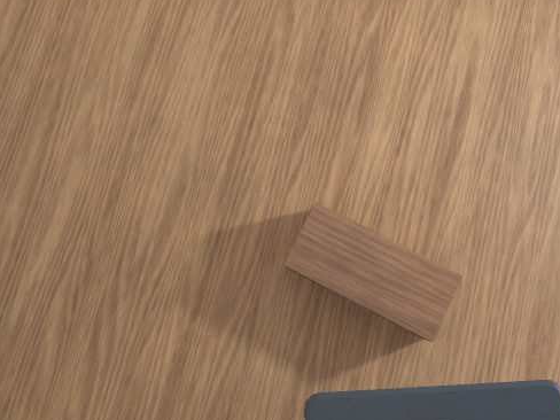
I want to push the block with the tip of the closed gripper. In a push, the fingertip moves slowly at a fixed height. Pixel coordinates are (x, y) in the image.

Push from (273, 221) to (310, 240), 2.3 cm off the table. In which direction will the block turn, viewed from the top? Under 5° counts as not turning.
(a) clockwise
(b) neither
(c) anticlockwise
b
